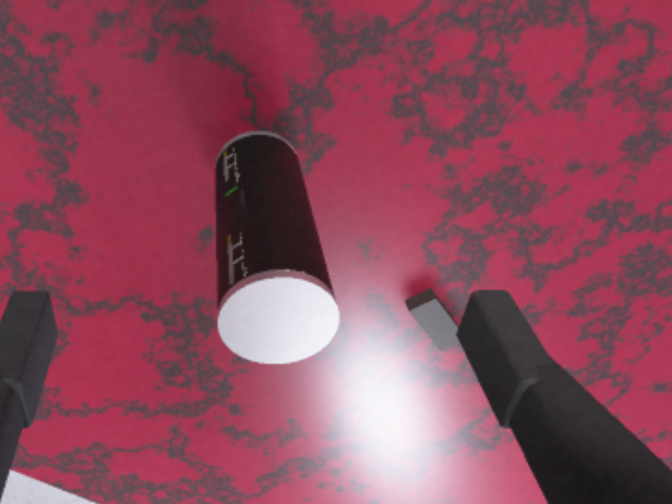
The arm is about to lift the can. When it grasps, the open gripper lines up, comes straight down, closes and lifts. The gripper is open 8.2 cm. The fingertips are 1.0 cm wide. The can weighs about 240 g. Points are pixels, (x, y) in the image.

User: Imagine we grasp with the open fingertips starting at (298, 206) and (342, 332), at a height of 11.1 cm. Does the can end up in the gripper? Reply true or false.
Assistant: false
